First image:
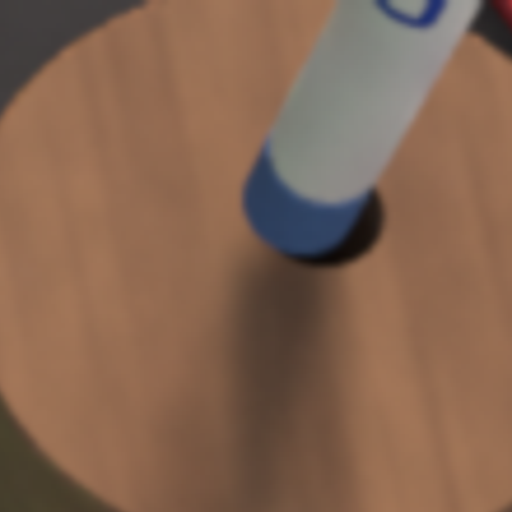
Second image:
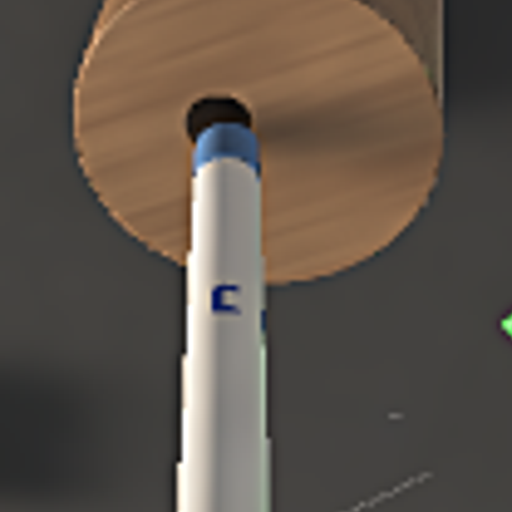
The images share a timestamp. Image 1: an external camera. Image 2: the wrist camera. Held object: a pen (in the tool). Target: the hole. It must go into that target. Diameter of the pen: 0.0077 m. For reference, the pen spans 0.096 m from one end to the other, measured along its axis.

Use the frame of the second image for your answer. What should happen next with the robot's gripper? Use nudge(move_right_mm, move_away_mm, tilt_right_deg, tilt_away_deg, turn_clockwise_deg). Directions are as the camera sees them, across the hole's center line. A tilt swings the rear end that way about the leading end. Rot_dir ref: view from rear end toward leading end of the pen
nudge(-1.5, -1.6, -5, 6, 0)
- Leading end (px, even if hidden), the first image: [295, 207]
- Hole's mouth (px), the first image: [322, 213]
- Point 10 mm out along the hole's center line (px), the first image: [348, 135]
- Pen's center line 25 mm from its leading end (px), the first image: [384, 43]
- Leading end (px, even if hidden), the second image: [227, 147]
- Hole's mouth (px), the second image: [219, 124]
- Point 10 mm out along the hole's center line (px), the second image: [209, 171]
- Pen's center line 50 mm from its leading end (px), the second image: [224, 412]
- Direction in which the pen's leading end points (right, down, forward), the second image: [0.00, -0.32, 0.95]
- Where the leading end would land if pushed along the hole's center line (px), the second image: [229, 138]
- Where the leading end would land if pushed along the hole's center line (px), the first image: [291, 221]

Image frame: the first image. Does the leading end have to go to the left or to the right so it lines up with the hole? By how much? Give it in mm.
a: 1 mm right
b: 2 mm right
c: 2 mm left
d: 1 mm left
b

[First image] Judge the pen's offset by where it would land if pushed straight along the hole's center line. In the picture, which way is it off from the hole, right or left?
left

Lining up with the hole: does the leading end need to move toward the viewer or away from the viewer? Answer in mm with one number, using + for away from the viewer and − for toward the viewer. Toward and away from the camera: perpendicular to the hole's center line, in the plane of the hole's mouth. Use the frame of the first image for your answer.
1

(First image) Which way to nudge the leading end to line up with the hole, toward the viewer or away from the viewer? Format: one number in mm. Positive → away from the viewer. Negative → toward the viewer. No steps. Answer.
1
